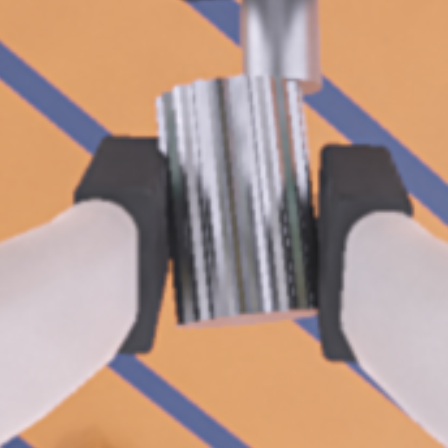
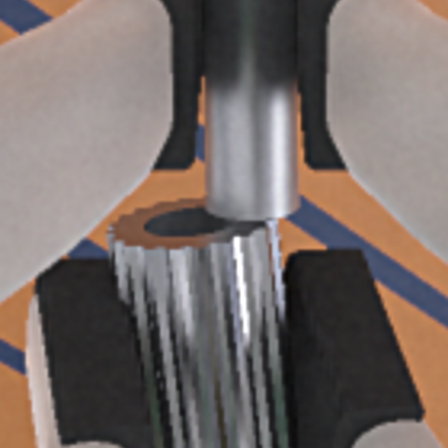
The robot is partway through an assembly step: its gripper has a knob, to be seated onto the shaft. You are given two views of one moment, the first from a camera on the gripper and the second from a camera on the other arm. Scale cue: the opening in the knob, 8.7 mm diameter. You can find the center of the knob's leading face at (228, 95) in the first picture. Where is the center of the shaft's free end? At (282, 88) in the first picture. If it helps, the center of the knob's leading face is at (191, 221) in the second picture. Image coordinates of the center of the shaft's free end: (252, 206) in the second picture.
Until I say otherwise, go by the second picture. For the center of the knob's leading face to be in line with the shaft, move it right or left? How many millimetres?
5 mm right

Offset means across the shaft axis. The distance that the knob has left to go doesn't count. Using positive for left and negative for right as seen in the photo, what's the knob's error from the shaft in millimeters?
+5 mm

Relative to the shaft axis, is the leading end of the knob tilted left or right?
Left

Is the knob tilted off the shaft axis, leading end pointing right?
No

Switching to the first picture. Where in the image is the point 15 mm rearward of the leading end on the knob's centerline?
(242, 236)

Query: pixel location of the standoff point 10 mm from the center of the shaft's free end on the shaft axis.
(284, 181)

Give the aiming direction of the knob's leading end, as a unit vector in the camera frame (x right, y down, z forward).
[-0.10, -0.99, 0.13]

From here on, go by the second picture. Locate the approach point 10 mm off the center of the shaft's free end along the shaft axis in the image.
(253, 309)

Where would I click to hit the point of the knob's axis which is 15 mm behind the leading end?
(209, 374)

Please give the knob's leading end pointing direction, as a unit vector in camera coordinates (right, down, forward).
[-0.10, -0.98, -0.17]

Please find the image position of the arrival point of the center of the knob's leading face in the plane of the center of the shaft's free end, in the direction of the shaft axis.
(191, 213)

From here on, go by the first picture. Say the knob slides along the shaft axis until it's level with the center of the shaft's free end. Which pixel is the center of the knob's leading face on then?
(228, 88)
